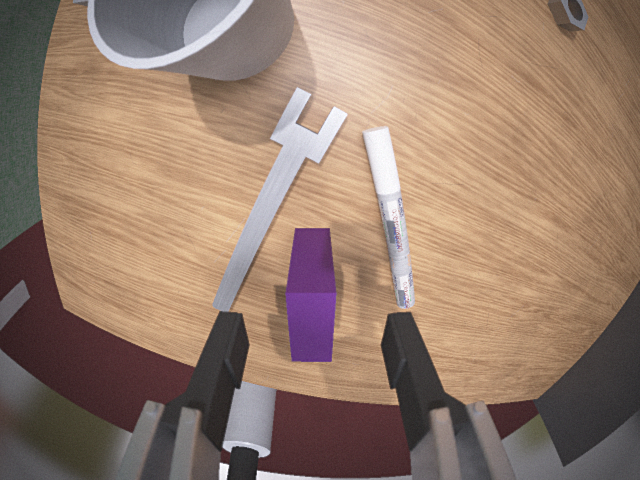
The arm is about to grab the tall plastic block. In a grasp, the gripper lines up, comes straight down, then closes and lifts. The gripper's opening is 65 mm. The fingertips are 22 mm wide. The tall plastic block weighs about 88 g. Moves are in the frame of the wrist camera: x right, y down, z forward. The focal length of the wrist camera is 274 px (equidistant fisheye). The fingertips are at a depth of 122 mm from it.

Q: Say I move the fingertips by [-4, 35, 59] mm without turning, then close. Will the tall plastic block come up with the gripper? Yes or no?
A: No

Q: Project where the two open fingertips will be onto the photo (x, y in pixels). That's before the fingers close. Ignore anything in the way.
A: [264, 350] and [357, 350]

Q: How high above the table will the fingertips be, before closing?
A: 52 mm
